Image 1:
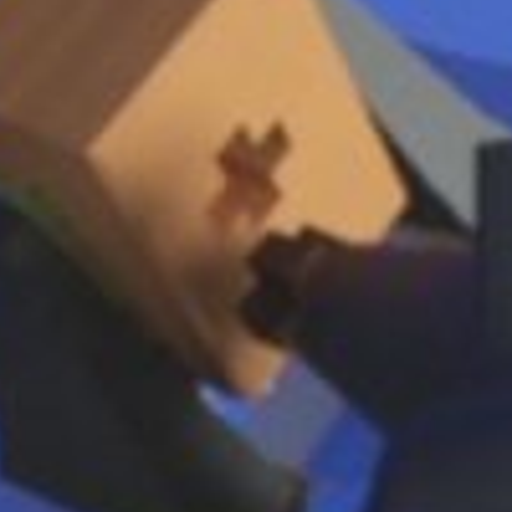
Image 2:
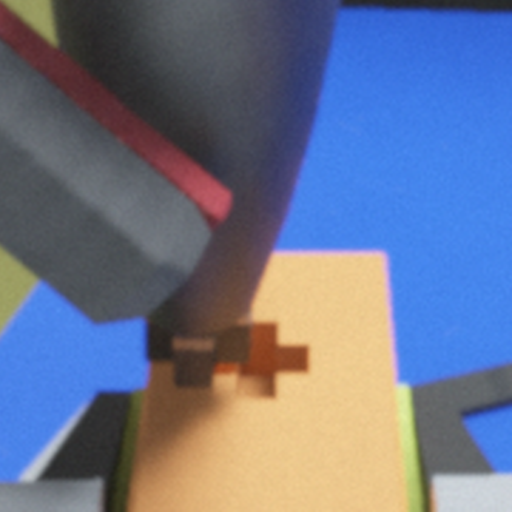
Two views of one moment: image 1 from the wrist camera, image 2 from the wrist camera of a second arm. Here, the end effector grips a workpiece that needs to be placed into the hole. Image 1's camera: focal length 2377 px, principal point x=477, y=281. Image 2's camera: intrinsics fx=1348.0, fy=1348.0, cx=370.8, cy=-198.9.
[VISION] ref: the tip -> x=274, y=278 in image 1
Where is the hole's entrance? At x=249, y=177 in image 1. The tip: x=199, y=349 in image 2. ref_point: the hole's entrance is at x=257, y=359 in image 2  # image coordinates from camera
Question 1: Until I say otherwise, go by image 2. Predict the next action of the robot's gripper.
Move the workpiece 4 mm right and 3 mm away from the camera. Then push it straight in.
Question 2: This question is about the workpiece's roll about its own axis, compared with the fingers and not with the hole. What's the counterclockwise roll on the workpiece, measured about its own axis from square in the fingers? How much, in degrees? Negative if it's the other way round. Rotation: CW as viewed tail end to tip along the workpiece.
15
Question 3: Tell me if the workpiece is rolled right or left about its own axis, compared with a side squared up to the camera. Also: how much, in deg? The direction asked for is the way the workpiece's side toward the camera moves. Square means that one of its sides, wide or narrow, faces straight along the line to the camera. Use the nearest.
6° left
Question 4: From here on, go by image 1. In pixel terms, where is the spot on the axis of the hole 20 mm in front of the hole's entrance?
x=499, y=282
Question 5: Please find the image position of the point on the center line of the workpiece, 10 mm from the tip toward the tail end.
x=397, y=332
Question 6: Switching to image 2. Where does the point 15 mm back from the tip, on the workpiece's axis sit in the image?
x=198, y=184
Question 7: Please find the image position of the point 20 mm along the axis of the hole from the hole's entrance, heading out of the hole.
x=261, y=146
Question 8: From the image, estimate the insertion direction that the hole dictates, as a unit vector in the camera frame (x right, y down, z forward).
[-0.04, 0.93, 0.37]
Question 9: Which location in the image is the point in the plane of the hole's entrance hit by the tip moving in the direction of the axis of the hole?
x=199, y=391
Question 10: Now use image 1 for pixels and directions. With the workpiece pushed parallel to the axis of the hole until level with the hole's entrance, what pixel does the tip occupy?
x=227, y=257
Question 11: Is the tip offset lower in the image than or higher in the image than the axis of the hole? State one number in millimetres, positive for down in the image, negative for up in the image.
5
